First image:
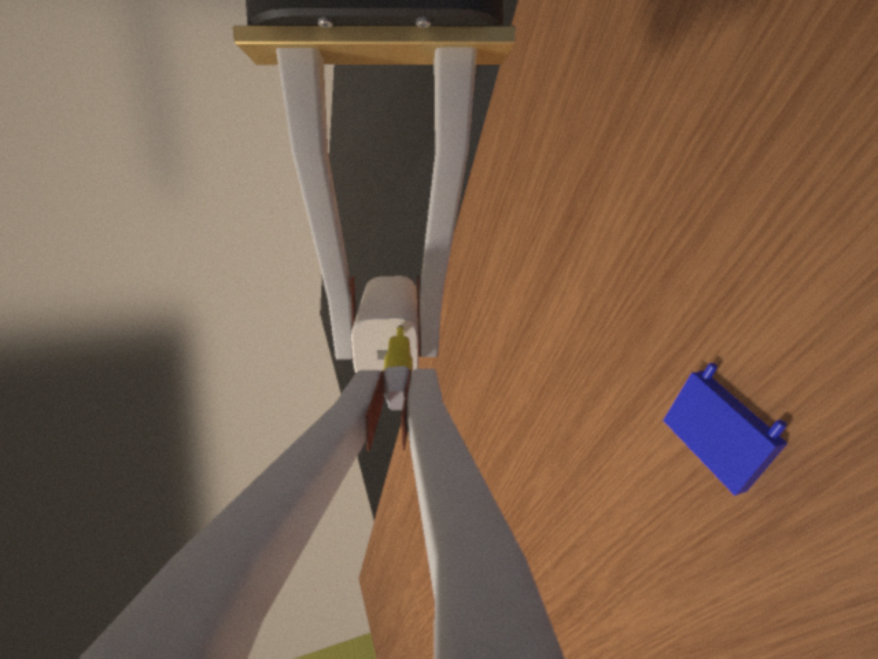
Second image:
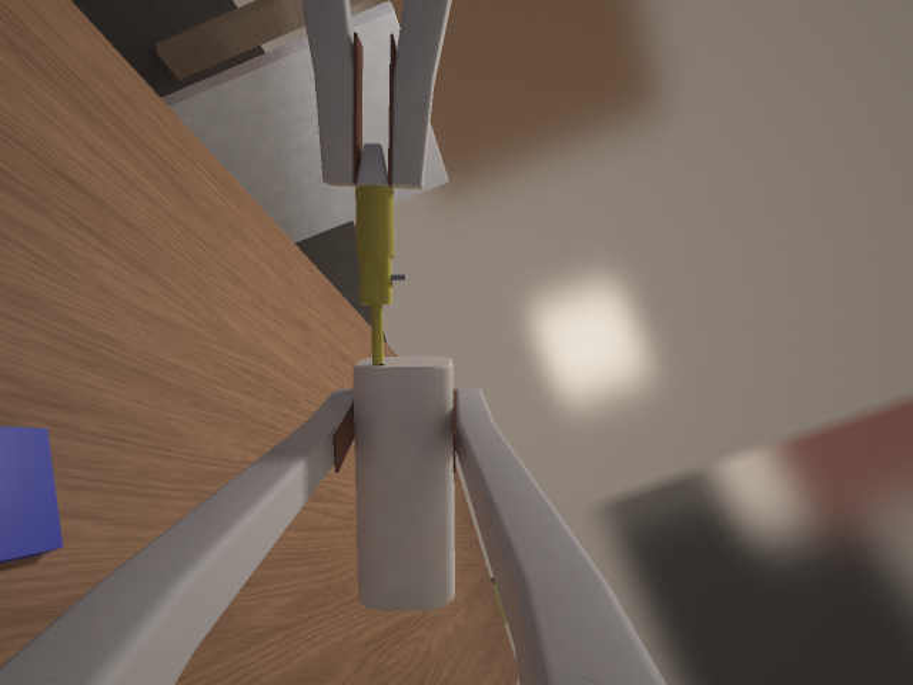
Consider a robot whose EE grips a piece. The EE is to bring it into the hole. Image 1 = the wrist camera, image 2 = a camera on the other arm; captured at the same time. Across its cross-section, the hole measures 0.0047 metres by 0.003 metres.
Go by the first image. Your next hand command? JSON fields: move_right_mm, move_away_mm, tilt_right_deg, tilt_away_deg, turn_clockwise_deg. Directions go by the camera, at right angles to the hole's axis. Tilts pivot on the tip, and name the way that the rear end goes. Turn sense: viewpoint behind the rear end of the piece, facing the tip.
{"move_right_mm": 0.0, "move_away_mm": 0.0, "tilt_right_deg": 0, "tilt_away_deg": 0, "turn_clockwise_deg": 0}
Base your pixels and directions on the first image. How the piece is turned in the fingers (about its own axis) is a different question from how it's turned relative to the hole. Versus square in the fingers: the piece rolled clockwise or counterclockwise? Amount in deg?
Unclear from this view: probably between 12° clockwise and 19° counterclockwise. I'd look again from closer, or from another side.
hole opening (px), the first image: (400, 331)
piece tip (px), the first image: (400, 331)
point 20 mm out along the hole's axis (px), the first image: (399, 351)
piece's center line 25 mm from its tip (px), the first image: (398, 357)
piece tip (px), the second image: (377, 363)
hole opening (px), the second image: (377, 364)
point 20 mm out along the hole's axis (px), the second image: (376, 287)
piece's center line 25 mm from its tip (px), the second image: (376, 266)
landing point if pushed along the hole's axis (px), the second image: (377, 364)
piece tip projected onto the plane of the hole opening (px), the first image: (400, 331)
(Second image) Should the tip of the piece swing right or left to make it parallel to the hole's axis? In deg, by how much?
0°
